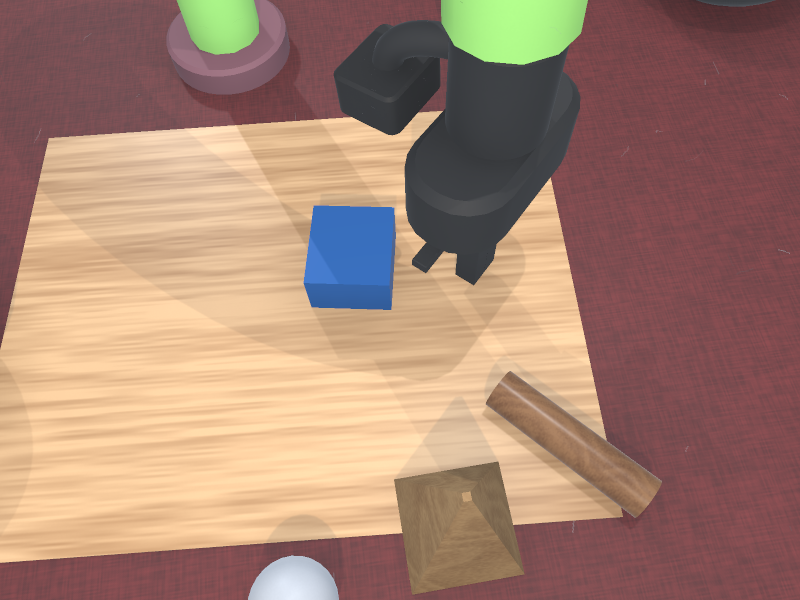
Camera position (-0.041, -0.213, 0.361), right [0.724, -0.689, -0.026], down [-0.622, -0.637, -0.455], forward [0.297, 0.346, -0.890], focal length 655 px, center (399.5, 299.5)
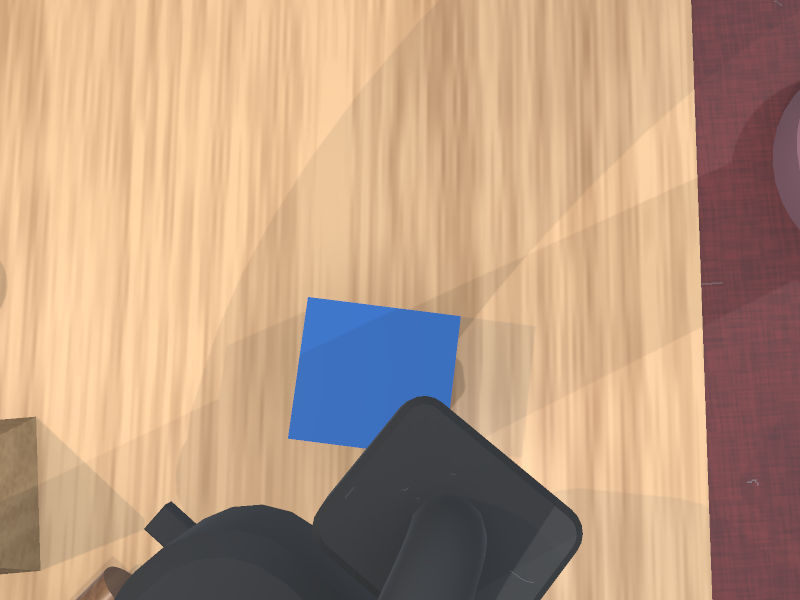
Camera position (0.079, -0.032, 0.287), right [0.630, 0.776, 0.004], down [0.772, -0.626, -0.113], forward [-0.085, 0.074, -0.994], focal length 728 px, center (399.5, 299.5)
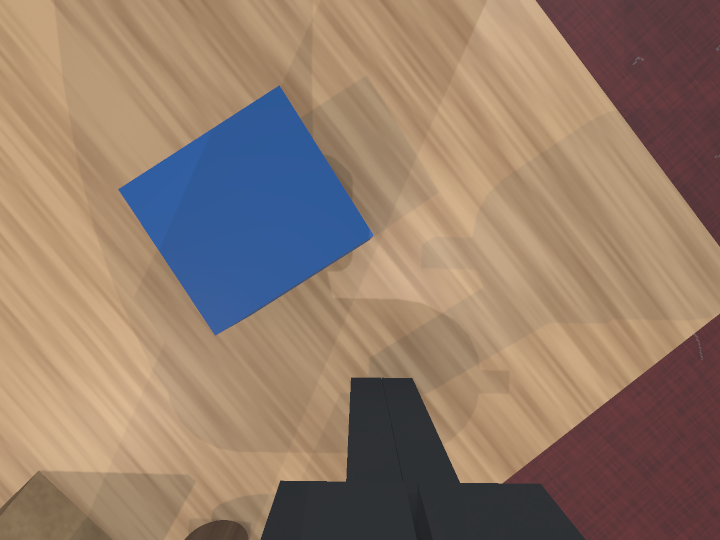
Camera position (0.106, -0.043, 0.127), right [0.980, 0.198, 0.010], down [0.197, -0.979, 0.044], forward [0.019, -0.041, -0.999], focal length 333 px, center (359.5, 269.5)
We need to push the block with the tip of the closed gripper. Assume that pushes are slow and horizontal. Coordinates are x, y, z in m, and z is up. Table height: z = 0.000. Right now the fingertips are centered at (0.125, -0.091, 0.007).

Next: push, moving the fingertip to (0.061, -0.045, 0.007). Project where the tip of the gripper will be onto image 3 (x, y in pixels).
(232, 236)

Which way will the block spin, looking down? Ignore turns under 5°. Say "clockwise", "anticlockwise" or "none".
clockwise
